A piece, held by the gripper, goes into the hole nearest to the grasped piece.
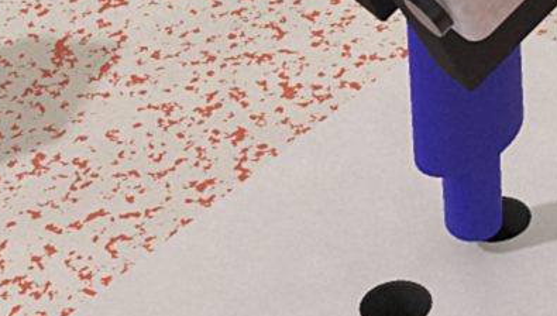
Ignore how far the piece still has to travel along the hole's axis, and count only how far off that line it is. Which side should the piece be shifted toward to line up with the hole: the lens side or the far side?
the far side
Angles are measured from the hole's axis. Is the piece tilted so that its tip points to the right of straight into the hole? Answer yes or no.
no
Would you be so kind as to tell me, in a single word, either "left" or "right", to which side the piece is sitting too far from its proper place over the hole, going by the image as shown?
left
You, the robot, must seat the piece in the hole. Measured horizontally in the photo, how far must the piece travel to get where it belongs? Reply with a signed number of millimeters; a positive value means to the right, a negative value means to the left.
+2.6 mm
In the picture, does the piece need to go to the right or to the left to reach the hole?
It needs to go to the right.
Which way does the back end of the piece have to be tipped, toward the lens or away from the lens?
Away from the lens
